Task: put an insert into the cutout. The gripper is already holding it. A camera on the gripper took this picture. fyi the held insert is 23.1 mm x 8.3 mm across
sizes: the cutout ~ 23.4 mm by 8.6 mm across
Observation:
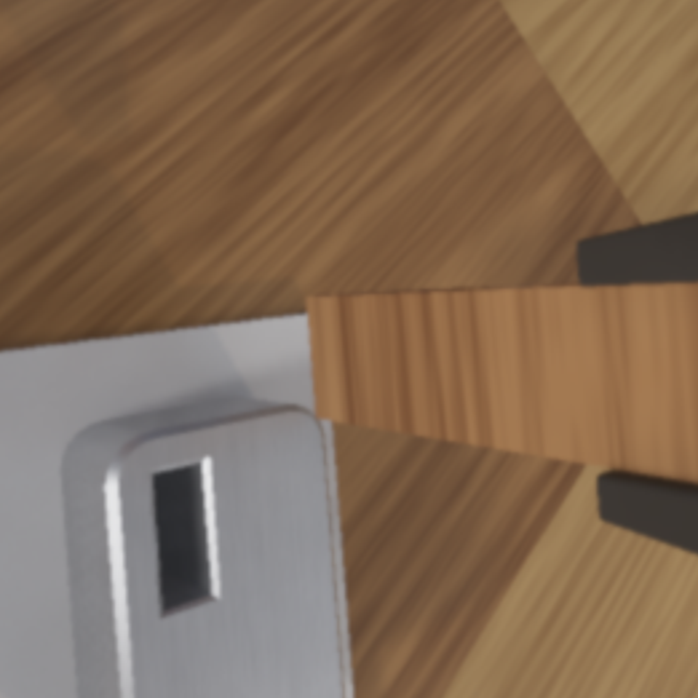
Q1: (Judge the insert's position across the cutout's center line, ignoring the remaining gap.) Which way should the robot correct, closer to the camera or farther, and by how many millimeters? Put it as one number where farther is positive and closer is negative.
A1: -17 mm

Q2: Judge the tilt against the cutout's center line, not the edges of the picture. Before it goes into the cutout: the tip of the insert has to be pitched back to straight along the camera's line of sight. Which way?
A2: Toward the lens

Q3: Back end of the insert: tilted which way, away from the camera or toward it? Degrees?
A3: Toward the camera, 2°

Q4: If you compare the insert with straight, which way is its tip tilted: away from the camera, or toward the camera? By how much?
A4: Away from the camera, 2 degrees

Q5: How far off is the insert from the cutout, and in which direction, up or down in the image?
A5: 36 mm up
